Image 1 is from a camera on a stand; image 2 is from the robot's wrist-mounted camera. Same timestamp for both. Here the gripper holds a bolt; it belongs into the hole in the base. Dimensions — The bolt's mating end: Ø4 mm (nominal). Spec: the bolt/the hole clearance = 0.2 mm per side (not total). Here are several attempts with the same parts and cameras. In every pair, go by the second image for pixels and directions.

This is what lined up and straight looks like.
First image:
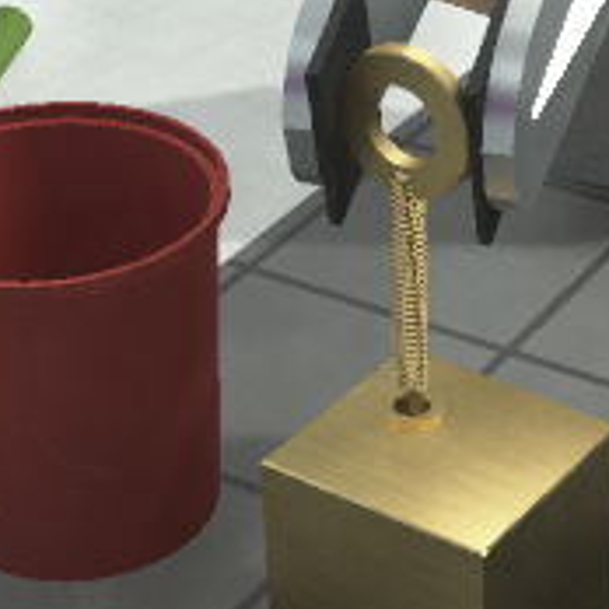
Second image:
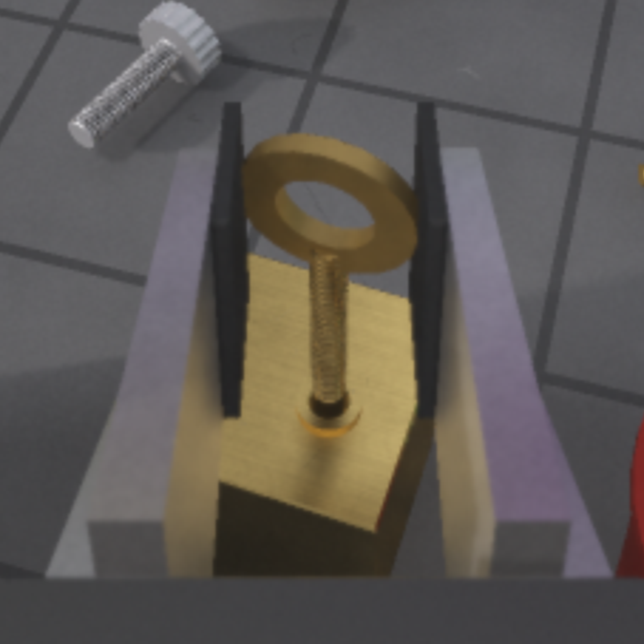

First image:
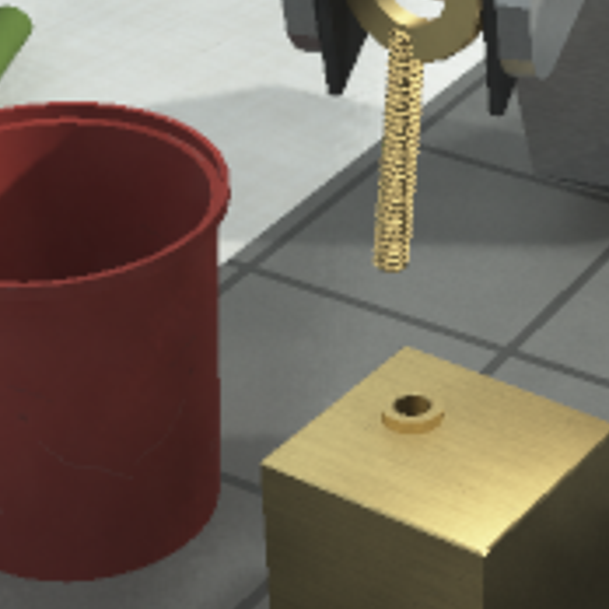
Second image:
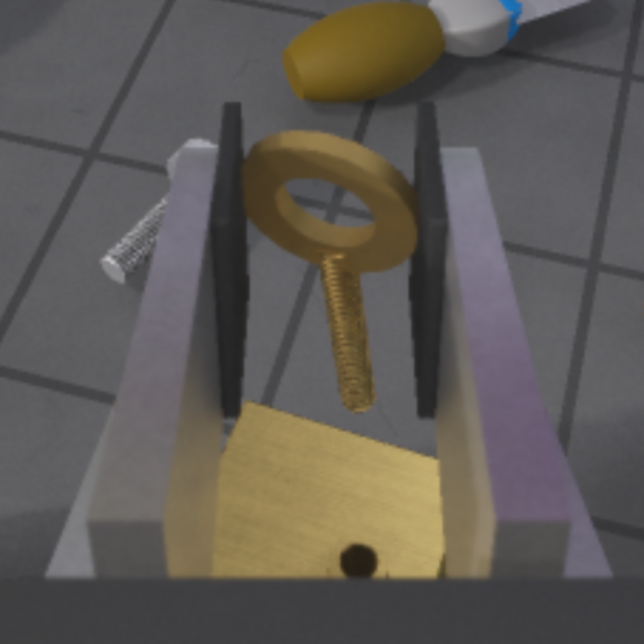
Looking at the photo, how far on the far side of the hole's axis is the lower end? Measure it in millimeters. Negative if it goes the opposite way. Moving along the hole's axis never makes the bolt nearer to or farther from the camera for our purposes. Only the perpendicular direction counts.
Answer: 8
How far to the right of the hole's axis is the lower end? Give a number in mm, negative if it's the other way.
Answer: -1
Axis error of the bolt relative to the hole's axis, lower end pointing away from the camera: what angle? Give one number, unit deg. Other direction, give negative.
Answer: -1
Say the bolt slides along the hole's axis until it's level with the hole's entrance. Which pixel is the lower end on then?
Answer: (355, 496)

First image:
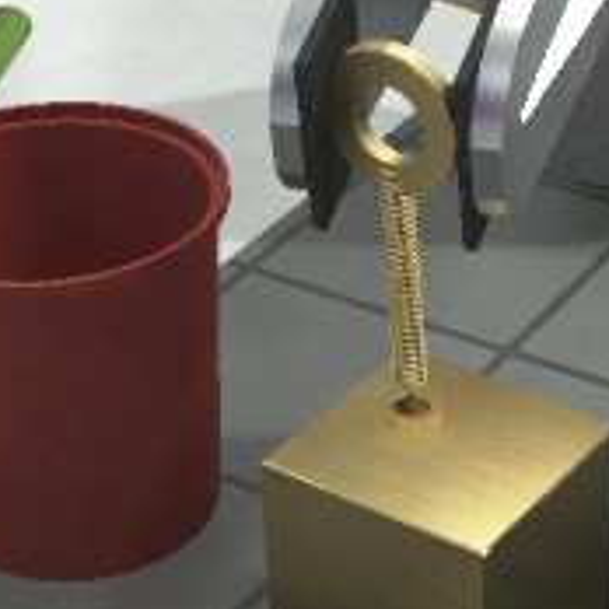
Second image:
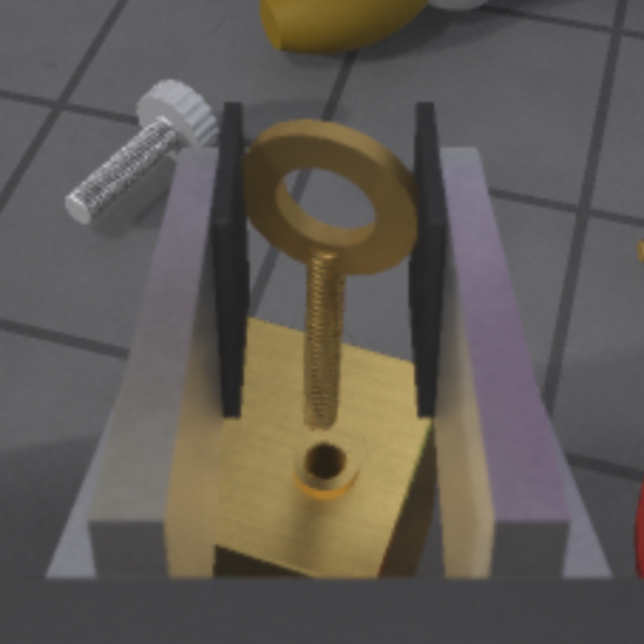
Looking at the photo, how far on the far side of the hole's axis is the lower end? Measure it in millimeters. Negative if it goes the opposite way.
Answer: 2
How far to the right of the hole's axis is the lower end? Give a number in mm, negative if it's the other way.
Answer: -1
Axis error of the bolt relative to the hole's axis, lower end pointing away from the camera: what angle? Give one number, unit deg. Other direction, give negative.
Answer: -2
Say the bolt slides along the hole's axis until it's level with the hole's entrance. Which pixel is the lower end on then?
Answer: (320, 442)

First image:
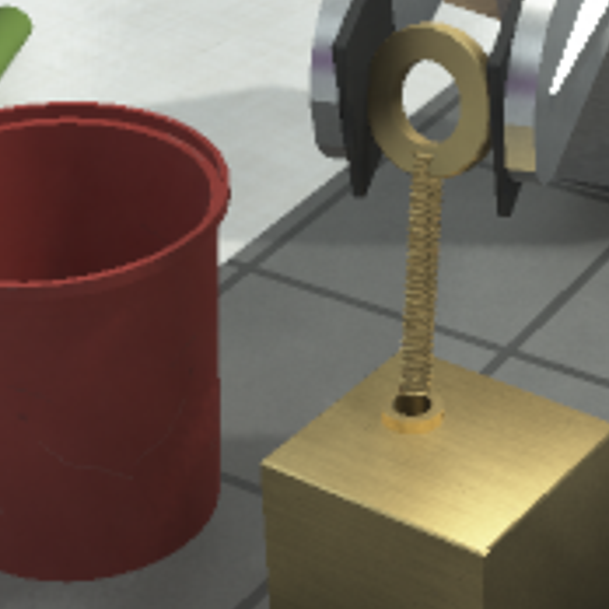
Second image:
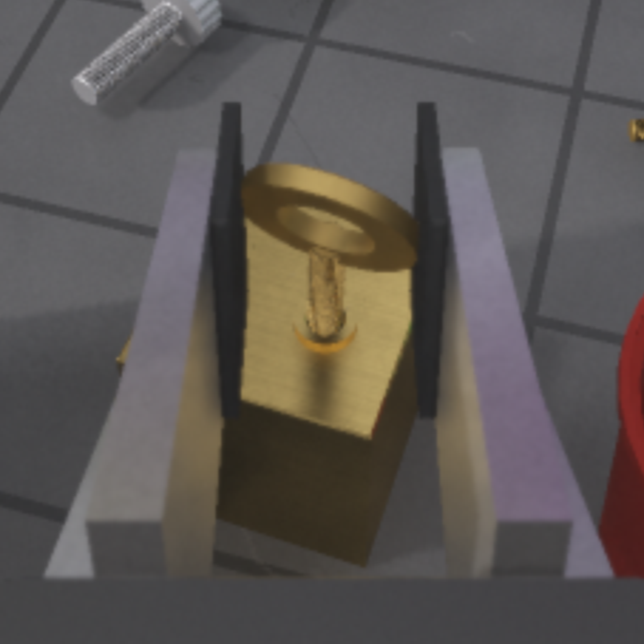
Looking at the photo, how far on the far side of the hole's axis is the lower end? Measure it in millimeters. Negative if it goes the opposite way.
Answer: -1
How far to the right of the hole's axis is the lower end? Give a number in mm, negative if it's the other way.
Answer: 0
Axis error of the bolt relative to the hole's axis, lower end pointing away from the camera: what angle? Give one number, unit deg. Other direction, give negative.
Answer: 17
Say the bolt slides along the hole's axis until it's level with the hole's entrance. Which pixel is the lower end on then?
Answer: (324, 324)

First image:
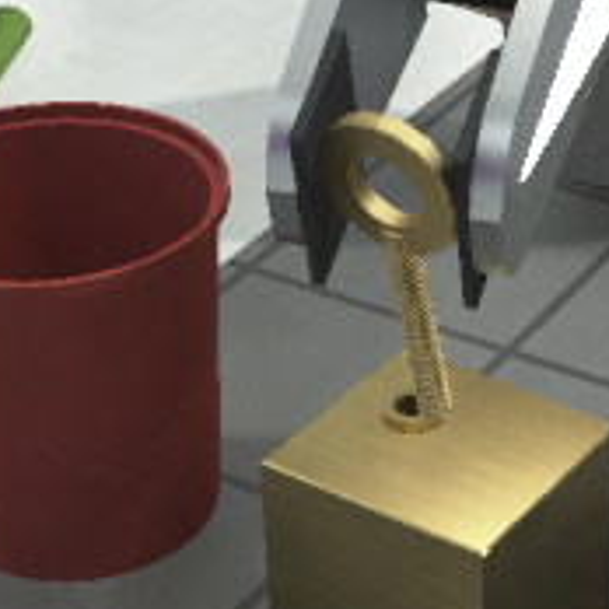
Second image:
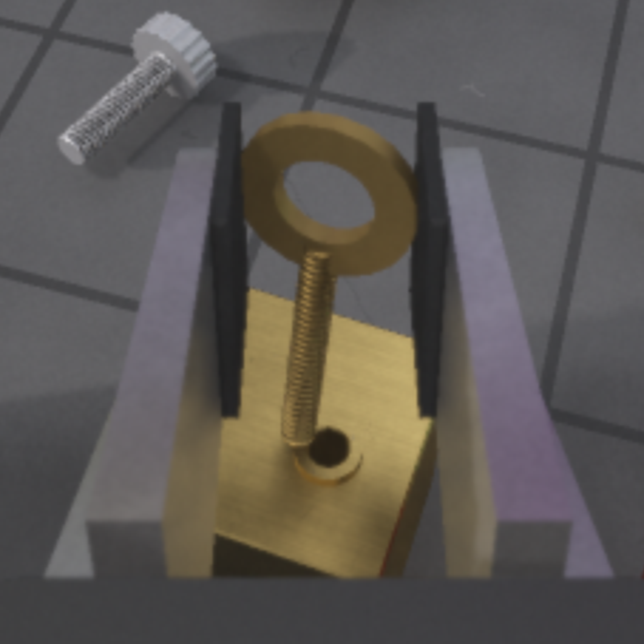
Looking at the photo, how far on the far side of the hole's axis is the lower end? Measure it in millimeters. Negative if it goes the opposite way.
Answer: 1
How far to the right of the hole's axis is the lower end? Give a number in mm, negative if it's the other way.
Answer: -3
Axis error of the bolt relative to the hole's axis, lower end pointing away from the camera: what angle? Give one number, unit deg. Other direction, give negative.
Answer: -12
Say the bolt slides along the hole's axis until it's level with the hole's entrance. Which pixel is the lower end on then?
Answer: (297, 435)

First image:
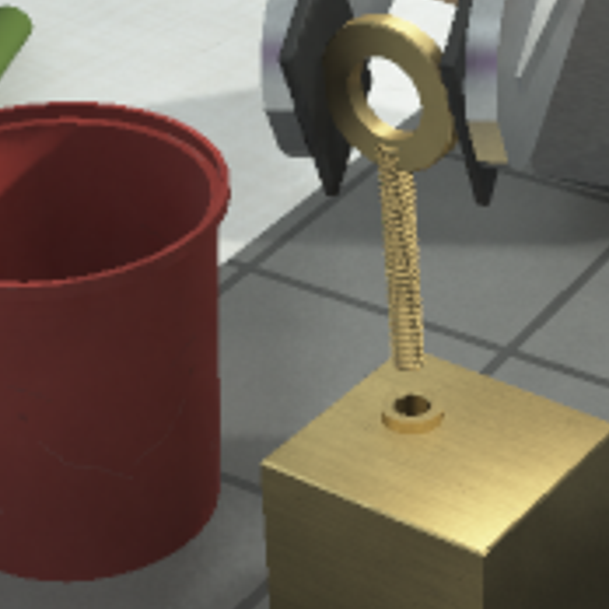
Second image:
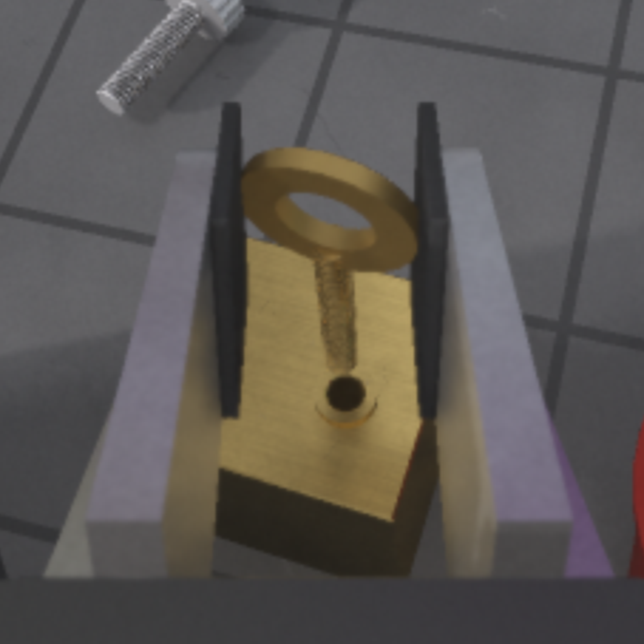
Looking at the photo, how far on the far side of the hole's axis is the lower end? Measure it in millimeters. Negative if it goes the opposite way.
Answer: 1
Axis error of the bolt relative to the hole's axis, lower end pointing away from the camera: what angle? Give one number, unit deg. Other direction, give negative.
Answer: 0
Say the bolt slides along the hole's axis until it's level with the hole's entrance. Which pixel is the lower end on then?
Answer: (344, 381)
